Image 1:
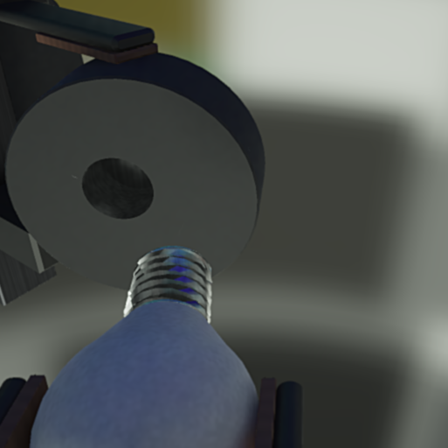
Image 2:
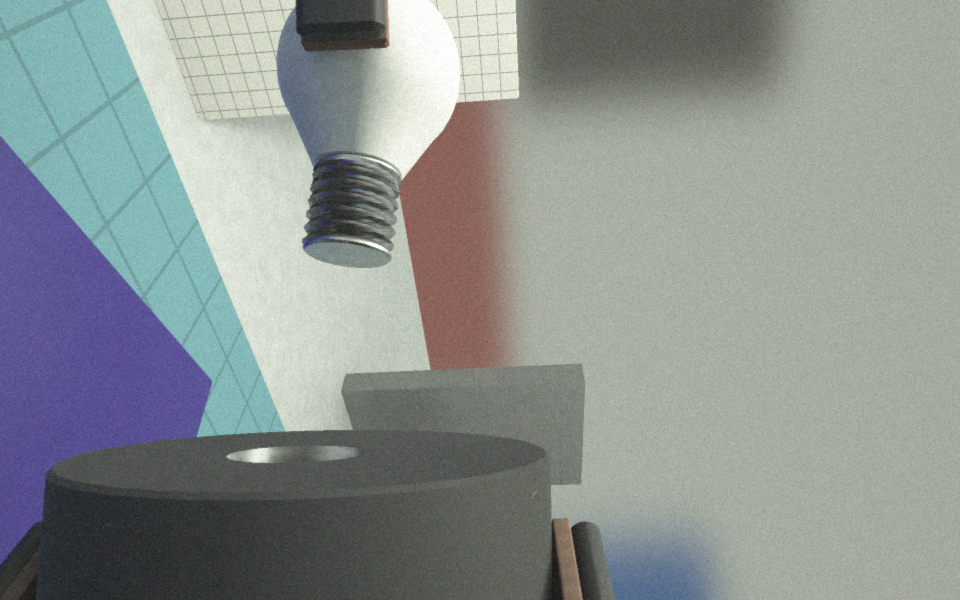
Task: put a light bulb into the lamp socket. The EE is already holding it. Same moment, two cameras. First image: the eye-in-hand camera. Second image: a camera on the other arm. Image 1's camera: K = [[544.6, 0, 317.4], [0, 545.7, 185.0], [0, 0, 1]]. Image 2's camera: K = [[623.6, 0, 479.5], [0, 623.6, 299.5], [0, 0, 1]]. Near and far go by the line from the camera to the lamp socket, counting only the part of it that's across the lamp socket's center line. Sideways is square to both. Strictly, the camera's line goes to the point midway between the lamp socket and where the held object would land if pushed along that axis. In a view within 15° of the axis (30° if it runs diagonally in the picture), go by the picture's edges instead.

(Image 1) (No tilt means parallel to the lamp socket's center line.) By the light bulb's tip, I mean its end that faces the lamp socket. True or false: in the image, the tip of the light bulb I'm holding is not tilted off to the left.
False
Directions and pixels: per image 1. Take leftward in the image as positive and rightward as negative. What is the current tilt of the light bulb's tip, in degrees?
8°
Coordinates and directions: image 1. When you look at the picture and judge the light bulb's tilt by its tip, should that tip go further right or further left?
The tip should go further right.
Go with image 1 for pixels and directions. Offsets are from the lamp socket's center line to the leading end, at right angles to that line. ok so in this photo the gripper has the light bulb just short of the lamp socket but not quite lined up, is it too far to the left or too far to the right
too far to the right
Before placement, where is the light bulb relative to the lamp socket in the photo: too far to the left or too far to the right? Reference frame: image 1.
It's too far to the right.
